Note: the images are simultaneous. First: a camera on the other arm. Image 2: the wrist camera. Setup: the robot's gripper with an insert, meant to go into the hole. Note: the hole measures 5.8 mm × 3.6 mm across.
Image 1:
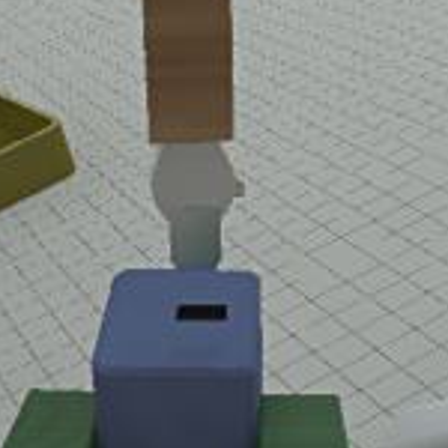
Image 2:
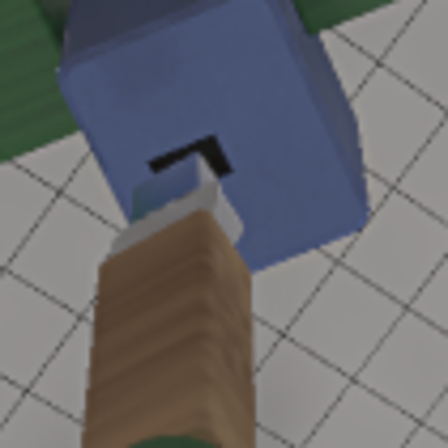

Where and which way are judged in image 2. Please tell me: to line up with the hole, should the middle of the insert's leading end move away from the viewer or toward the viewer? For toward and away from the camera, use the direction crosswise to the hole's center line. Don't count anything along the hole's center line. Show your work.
Image 2: leading end at (178, 180), hole at (190, 166)
Image 1: leading end at (196, 265), hole at (201, 313)
Let g be the gap along the axis, d the offset away from image 2's camera, and s the offset to the right in image 2
s ≈ -0.9 mm
In image 2 it looks 1.0 mm out along the axis: 0.39 g + 0.92 d + 0.01 s = 1.0
In image 1 it looks 5.3 mm out along the axis: 0.85 g + 0.45 d + 0.27 s = 5.3
Solving: g = 7.7 mm, d = -2.2 mm
Answer: away
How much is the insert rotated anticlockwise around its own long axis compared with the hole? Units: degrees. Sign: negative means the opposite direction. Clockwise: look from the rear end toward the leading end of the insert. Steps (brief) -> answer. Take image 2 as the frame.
Across its leading end, its midline runs from (154, 193) to (201, 167)
Matched to the hole, that would run from (152, 190) to (203, 170)
So it's rolled about 7° anticlockwise
Answer: +7
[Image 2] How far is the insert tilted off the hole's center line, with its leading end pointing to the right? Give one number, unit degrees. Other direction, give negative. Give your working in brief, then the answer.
Leading end at (178, 180)
30 mm back along its center line: (171, 366)
If it were straight, that would be at (171, 366)
The difference has a component of 0.0 px to the left
At about 15.99 px/mm, that's 0.0 / 15.99 = 0.0 mm
Its rear end leans asin(0.0 / 30) = 0° that way
Answer: 0
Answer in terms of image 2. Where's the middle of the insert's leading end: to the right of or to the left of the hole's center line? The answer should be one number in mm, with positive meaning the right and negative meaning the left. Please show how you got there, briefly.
Leading end at (178, 180), hole at (190, 166)
Gap along the axis ≈ 7.6 mm
Pushed straight in, it lands at (179, 141)
Its miss has a component of 11.3 px to the left
Scale that way ≈ 13.03 px/mm
Offset = 11.3 / 13.03 = 0.9 mm
Answer: -0.9
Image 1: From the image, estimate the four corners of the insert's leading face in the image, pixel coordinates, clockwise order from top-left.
(177, 260), (214, 258), (215, 269), (178, 271)
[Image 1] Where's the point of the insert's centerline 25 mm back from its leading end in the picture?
(187, 50)
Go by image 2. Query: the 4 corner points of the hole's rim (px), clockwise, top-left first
(146, 161), (214, 133), (233, 172), (165, 200)
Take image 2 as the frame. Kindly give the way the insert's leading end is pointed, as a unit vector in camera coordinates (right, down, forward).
[-0.02, -0.44, 0.90]
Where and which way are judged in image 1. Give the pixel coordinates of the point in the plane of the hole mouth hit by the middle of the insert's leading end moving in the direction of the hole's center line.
(198, 323)
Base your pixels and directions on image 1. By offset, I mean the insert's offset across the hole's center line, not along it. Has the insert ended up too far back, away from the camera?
No
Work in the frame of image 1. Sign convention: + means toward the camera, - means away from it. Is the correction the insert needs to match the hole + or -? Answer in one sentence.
The correction is -.
